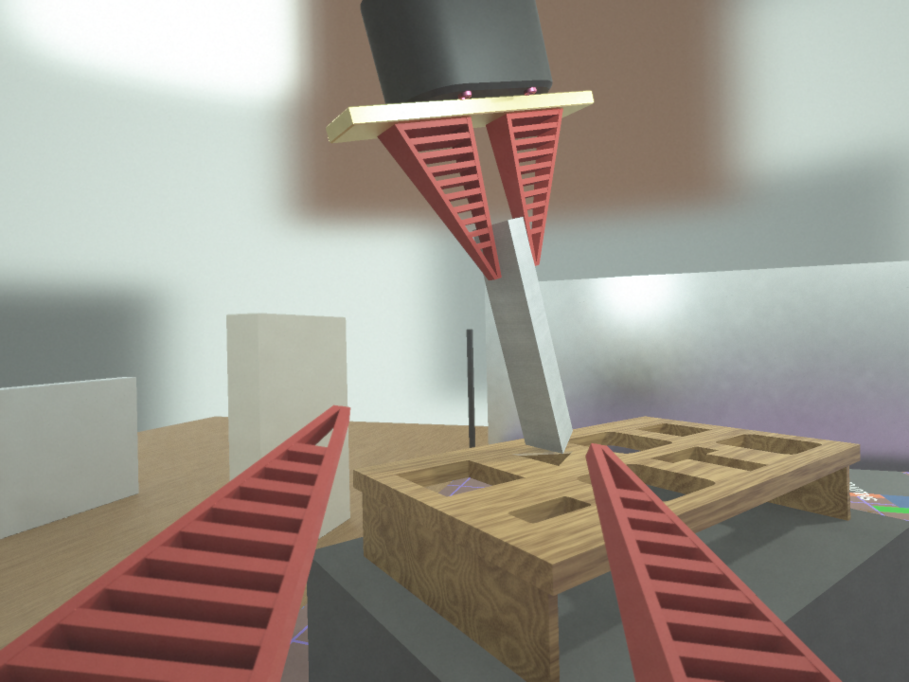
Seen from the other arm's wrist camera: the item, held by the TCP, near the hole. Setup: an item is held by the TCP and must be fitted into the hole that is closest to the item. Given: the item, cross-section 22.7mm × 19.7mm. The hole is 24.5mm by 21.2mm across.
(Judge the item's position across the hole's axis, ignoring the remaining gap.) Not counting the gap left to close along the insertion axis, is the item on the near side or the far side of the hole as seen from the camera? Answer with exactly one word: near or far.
far

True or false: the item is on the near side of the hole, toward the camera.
False

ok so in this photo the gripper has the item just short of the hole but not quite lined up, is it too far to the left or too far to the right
too far to the right

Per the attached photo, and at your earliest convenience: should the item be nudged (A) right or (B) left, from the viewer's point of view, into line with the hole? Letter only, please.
B

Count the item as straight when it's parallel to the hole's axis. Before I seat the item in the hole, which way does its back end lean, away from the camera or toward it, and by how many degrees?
Toward the camera, by 12 degrees.

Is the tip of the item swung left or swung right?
It's swung right.

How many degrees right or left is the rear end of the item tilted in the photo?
11° left.
